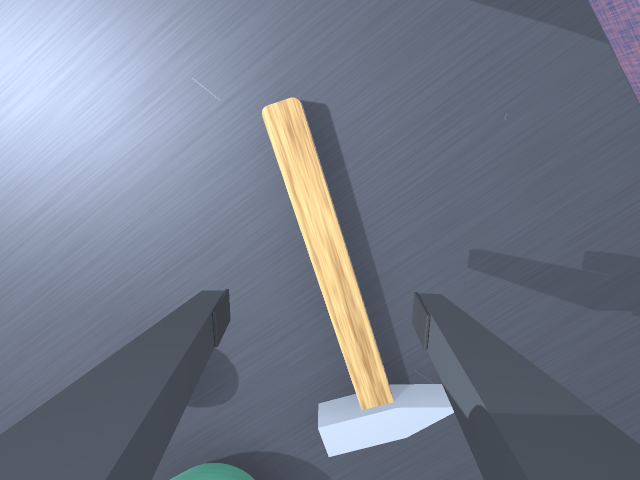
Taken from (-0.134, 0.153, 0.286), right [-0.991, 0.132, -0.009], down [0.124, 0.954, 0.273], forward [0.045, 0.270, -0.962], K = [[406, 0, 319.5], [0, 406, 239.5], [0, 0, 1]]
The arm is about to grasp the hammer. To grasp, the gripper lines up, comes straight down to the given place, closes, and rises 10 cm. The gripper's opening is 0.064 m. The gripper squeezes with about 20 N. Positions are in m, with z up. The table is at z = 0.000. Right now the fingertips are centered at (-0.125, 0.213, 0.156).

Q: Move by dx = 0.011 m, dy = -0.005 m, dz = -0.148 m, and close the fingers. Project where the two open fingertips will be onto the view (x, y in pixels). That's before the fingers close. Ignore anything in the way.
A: (259, 209) and (351, 210)

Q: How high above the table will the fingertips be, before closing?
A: 0.008 m

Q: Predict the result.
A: It swings in the fingers, since they grip too far from its center of mass.

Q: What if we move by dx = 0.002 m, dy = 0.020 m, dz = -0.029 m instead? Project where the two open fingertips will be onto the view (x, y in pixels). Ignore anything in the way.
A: (248, 319) and (397, 322)

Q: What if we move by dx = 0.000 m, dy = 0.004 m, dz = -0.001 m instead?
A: (232, 314) and (413, 316)

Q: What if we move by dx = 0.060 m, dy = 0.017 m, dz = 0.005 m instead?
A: (70, 374) and (250, 377)

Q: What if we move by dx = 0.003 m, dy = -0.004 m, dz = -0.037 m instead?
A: (241, 261) and (388, 263)

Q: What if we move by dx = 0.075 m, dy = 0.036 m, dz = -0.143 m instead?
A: (182, 277) and (271, 278)

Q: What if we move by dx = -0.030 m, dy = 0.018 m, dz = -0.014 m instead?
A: (321, 321) and (484, 323)

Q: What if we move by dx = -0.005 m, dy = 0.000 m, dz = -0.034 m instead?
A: (259, 269) and (408, 271)

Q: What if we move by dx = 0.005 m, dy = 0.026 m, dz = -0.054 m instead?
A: (254, 306) and (383, 308)
